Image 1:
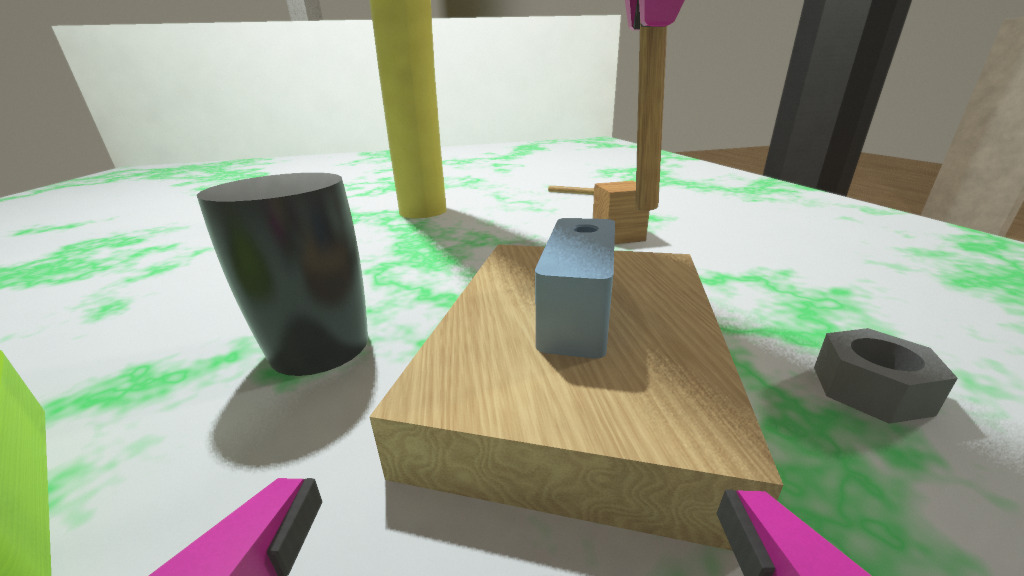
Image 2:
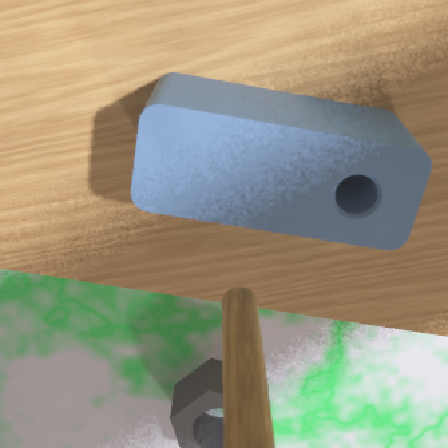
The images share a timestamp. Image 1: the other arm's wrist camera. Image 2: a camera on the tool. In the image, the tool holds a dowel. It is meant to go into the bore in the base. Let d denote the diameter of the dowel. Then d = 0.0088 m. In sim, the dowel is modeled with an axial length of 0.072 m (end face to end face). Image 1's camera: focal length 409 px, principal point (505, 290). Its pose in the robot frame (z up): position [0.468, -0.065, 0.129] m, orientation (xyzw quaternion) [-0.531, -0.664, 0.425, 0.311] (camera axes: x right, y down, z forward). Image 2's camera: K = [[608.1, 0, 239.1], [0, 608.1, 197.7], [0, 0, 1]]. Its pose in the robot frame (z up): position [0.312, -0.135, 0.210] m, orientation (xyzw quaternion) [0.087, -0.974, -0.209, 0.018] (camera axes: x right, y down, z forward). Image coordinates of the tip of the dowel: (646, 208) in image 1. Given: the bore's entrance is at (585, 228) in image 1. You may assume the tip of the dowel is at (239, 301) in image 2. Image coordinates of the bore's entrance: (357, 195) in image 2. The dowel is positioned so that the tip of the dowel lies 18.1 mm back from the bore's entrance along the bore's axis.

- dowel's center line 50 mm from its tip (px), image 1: (651, 68)
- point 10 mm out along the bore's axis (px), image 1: (586, 208)
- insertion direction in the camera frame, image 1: [0.04, 0.89, 0.45]
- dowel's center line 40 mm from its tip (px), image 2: (247, 409)
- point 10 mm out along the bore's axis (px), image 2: (364, 212)
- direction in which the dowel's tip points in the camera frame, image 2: [-0.04, -0.35, 0.94]
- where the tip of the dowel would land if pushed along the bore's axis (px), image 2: (239, 264)
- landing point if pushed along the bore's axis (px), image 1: (641, 250)

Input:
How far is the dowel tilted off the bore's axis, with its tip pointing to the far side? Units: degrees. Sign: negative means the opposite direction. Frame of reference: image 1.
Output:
-1.4

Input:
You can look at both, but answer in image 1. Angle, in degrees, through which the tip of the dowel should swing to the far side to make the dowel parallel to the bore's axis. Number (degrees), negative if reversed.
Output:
1.4

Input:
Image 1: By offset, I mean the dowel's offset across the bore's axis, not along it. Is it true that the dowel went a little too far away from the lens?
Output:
No

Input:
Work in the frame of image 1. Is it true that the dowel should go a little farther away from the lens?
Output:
Yes

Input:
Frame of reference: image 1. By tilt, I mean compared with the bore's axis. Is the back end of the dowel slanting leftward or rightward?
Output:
It slants leftward.

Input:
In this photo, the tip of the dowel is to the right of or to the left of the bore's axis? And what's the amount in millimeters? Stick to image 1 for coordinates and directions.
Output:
right, 26 mm

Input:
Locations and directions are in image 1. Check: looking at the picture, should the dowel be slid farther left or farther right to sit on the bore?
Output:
Farther left
